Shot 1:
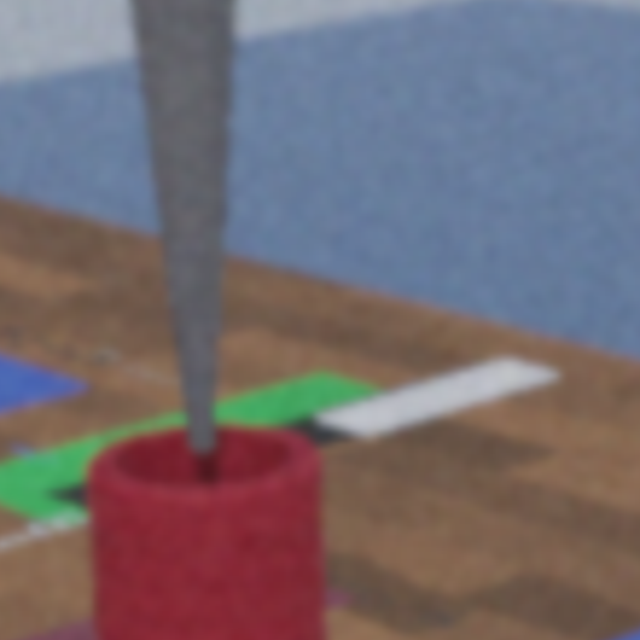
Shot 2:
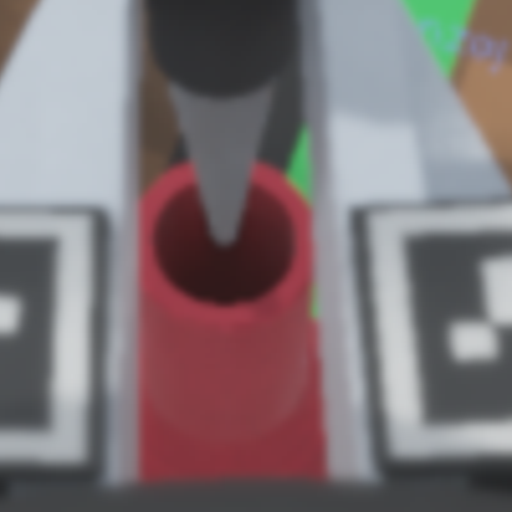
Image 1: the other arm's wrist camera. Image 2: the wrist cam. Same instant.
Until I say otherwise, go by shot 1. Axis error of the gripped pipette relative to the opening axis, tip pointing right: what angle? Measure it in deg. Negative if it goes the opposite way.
0
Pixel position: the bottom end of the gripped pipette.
(201, 446)
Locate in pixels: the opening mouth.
(203, 456)
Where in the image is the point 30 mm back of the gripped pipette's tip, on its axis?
(185, 61)
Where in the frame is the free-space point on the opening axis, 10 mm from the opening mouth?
(197, 332)
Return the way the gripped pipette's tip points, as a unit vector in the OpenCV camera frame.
[0.02, 0.95, 0.30]
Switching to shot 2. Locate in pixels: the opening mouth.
(224, 240)
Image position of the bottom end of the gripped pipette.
(224, 235)
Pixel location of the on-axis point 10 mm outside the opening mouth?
(224, 204)
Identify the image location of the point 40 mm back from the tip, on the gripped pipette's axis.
(221, 64)
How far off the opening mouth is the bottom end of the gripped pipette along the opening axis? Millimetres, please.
0.9 mm
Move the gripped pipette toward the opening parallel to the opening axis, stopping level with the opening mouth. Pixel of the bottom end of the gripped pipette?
(224, 238)
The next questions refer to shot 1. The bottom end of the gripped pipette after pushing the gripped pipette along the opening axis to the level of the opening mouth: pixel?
(201, 457)
